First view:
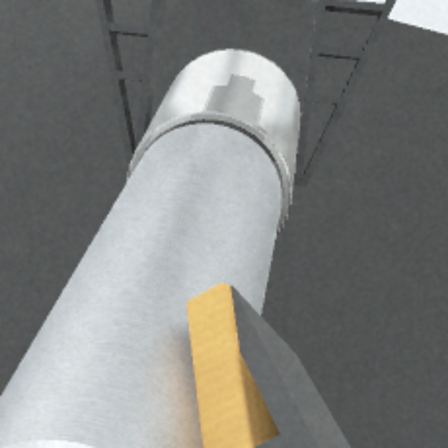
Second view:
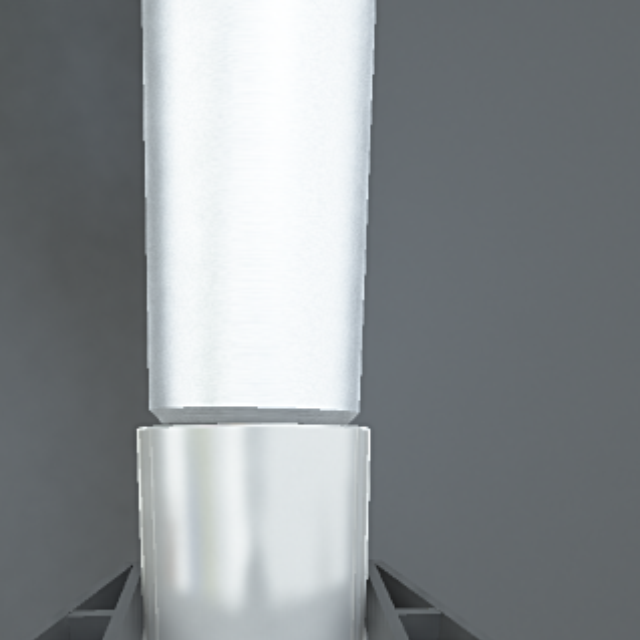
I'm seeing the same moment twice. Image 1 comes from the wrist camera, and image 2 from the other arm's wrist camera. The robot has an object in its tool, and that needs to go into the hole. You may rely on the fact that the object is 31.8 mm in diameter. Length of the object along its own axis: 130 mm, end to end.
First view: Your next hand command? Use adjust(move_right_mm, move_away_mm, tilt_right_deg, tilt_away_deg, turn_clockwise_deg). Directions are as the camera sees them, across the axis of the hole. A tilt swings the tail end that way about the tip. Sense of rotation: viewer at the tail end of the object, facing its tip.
adjust(0.1, -0.1, 1, 1, 0)
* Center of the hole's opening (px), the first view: (207, 192)
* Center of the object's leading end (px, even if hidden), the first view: (207, 193)
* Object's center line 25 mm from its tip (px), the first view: (191, 234)
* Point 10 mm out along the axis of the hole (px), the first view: (202, 208)
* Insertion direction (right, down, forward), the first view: [0.19, -0.37, 0.91]
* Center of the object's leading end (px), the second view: (254, 425)
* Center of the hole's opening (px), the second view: (253, 428)
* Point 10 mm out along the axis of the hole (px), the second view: (253, 360)
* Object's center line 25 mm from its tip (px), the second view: (256, 249)
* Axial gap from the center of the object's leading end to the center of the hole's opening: 0.4 mm
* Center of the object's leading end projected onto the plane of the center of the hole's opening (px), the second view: (254, 428)
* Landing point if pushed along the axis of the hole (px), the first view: (207, 192)
